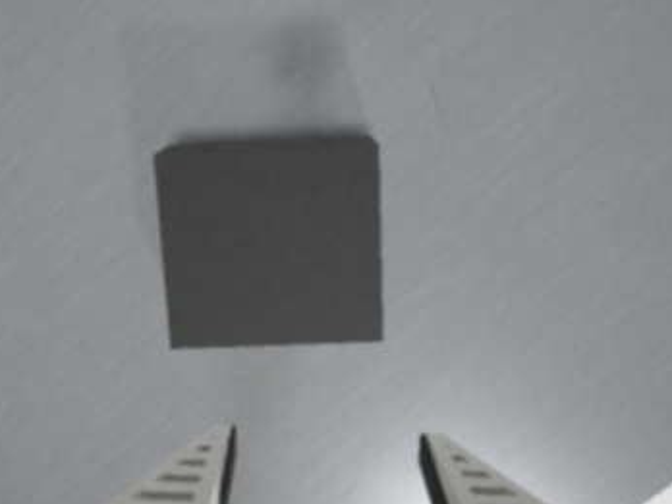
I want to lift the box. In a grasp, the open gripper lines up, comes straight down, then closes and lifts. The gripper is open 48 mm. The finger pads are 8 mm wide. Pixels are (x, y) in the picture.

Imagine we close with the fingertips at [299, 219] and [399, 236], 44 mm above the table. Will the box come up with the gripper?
No.
